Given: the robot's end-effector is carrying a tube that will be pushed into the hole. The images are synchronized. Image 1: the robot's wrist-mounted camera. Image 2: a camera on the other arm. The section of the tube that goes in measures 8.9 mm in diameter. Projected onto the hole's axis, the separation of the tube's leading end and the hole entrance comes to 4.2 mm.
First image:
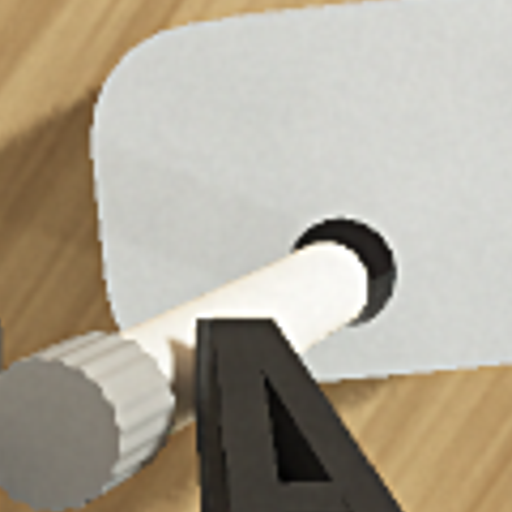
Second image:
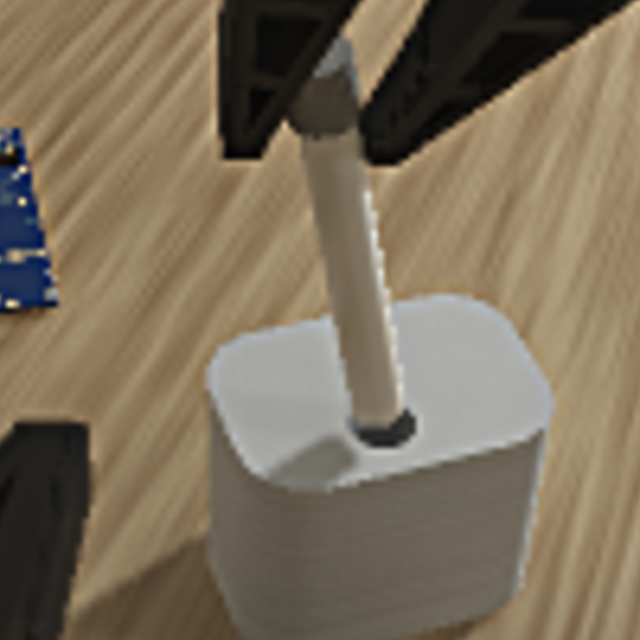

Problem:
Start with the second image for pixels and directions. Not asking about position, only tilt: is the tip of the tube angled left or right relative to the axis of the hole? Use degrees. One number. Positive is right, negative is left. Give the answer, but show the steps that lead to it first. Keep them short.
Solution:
Tip at (378, 408)
50 mm back along its center line: (336, 180)
If it were straight, that would be at (399, 169)
The difference has a component of 61.3 px left
At about 6.81 px/mm, that's 61.3 / 6.81 = 9.0 mm
Its back end leans asin(9.0 / 50) = 10° that way, so its tip points right
So: +10

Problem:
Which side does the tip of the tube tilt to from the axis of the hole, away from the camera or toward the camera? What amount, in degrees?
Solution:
Away, 3 degrees

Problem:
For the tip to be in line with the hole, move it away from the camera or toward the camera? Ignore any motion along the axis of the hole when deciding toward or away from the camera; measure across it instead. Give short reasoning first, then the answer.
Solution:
Tip at (378, 408), hole at (382, 423)
Gap along the axis ≈ 4.2 mm
Pushed straight in, it lands at (376, 426)
Its miss has a component of 3.5 px toward the camera
Scale that way ≈ 4.27 px/mm
Offset = 3.5 / 4.27 = 0.8 mm
So: Away
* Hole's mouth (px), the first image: (340, 273)
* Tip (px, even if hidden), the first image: (328, 284)
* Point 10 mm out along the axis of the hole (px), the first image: (333, 288)
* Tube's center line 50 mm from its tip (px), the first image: (162, 374)
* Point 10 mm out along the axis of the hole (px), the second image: (385, 380)
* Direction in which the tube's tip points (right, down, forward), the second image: [0.12, 0.81, 0.57]
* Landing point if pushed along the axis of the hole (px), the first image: (331, 278)
